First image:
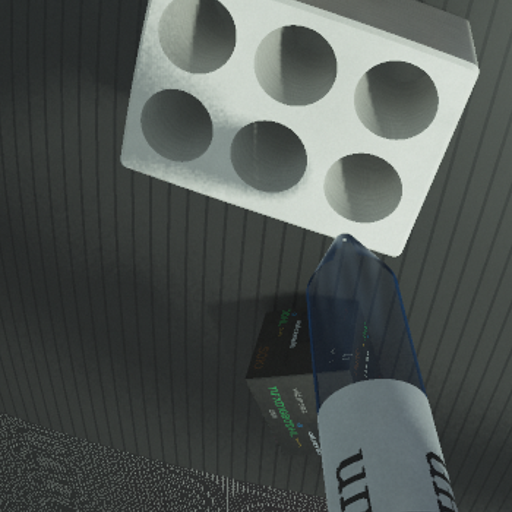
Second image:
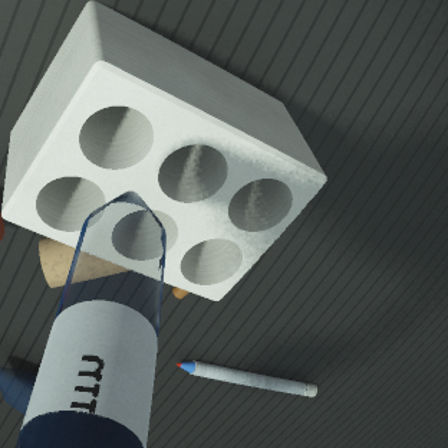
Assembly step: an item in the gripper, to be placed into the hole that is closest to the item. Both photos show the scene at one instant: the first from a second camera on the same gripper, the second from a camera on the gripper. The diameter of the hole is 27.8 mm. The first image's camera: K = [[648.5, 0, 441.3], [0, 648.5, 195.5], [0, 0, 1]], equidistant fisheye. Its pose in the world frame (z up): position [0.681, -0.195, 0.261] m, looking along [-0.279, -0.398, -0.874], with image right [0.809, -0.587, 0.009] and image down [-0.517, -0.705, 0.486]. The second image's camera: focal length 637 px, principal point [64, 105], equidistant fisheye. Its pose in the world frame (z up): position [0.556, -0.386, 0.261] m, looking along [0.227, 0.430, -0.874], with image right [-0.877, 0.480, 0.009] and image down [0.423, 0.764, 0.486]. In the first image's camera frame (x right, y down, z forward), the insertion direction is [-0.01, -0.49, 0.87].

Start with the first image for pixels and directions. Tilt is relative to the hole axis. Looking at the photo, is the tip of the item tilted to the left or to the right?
To the left.

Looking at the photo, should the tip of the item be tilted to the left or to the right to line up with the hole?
To the right.

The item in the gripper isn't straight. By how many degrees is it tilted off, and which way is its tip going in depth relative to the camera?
2°, tip toward the camera

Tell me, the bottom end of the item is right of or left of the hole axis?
Left

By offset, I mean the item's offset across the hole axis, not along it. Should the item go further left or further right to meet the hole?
right
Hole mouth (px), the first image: [362, 189]
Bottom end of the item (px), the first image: [344, 241]
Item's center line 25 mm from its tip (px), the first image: [353, 296]
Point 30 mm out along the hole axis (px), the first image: [353, 235]
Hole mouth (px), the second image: [116, 138]
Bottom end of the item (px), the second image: [130, 199]
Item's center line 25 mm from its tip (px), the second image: [122, 243]
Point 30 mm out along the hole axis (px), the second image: [123, 187]
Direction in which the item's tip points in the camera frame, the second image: [0.18, -0.39, 0.90]
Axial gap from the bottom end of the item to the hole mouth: 35 mm
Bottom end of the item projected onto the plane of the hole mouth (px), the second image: [121, 141]
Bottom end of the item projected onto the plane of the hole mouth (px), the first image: [356, 186]
